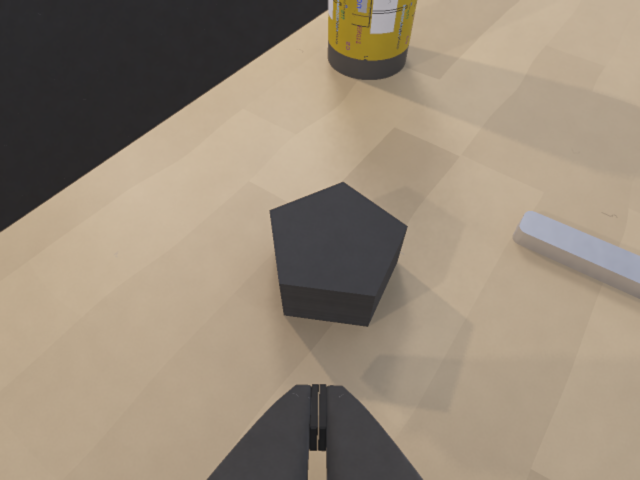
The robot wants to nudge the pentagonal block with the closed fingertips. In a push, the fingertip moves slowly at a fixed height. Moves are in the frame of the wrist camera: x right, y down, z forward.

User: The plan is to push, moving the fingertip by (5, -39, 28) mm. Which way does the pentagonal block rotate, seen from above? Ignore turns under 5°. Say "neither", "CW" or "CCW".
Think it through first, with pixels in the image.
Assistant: The push goes from (319, 393) to (331, 275).
In the image, it goes mostly up.
The center of mass is at (333, 254). Projected to the push's height, it's at (334, 245).
The push's line passes through the center of mass.
Pushing up, through the center of mass, slides it with almost no turn.
Answer: neither
